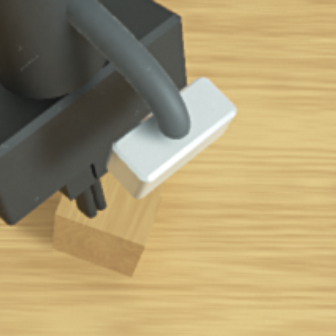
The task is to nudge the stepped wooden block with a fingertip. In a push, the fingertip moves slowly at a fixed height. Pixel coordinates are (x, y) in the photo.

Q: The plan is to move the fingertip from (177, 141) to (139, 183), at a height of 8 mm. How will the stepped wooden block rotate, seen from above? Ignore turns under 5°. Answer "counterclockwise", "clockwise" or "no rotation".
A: no rotation
